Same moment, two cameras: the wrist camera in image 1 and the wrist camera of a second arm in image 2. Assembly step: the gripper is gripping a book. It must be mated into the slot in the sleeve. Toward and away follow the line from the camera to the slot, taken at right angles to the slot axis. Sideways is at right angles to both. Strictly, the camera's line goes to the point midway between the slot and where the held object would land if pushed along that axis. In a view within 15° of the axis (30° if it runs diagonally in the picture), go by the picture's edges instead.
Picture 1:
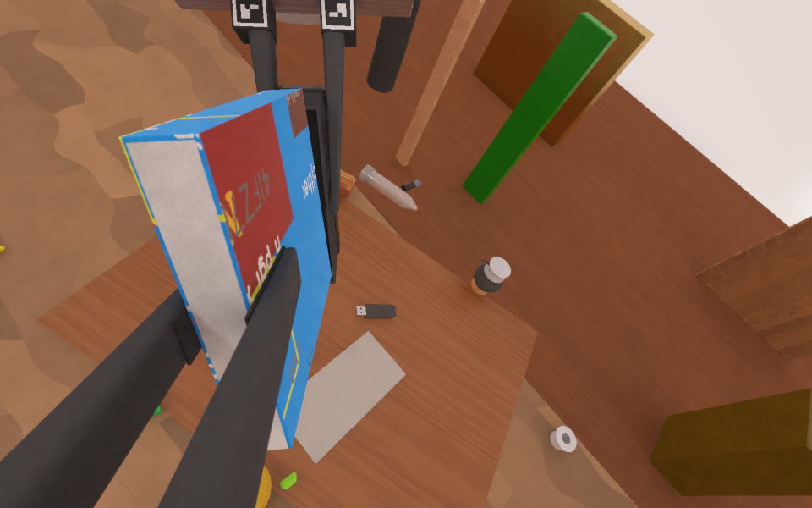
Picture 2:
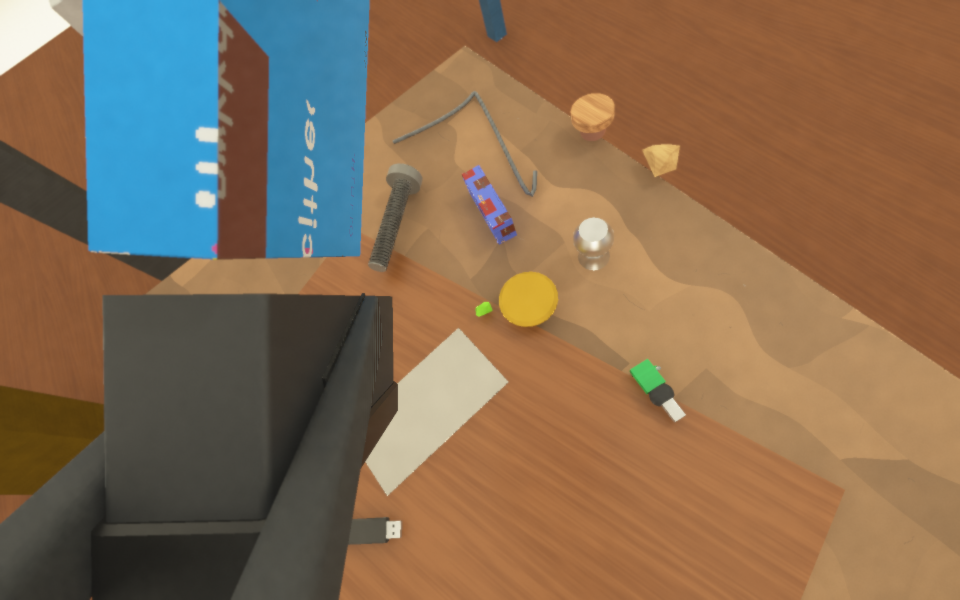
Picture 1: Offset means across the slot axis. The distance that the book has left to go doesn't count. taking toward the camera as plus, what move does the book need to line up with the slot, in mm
-11.5 mm

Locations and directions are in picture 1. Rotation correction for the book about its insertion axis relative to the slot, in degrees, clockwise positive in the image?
+4

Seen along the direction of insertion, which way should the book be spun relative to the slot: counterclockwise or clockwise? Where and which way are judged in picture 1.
It should be spun clockwise.

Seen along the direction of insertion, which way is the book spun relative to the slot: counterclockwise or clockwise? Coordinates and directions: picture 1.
It's spun counterclockwise.

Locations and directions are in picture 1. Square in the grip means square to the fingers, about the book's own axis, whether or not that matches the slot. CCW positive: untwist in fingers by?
-2°

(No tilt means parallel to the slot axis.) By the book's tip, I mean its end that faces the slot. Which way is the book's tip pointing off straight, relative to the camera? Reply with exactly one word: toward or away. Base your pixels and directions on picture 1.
away

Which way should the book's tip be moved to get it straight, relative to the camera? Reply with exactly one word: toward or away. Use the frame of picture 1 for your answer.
toward

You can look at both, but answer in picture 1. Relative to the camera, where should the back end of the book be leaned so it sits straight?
Away from the camera

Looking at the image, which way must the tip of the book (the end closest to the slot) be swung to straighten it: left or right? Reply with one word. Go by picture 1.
left

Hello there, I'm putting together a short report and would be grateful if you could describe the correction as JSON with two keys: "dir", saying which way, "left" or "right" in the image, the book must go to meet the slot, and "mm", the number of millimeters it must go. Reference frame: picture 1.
{"dir": "right", "mm": 2.7}

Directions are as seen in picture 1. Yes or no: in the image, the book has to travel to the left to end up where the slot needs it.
No

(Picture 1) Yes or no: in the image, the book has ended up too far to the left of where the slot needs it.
Yes
